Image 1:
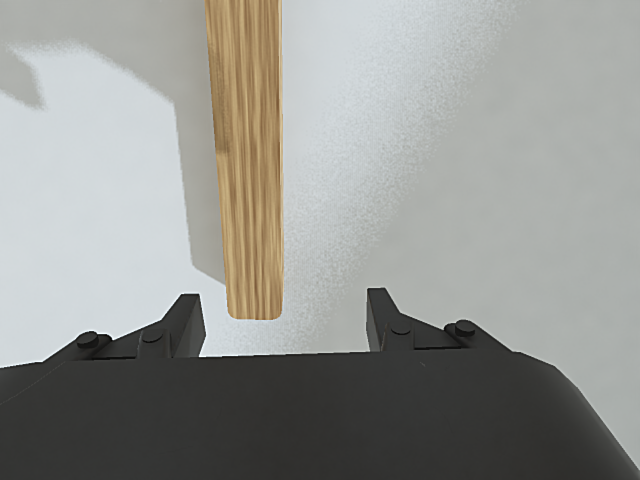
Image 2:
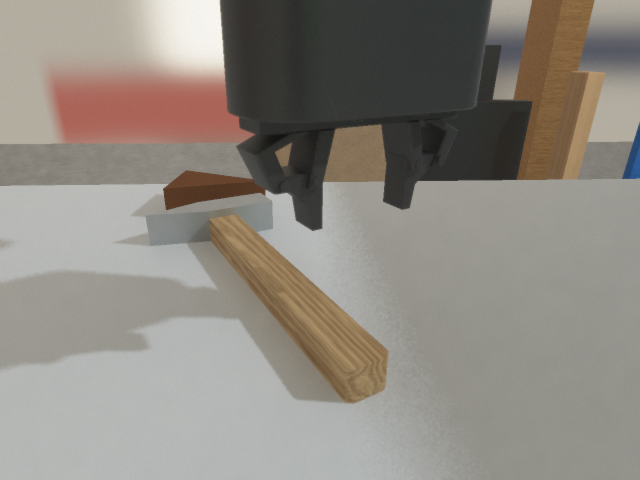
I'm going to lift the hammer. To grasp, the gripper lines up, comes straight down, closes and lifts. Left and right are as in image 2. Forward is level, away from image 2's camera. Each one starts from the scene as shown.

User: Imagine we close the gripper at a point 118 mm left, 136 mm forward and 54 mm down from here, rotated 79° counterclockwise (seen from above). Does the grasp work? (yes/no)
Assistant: yes

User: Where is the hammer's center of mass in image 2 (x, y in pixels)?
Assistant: [227, 223]

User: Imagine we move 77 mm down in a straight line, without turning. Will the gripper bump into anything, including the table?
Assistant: Yes
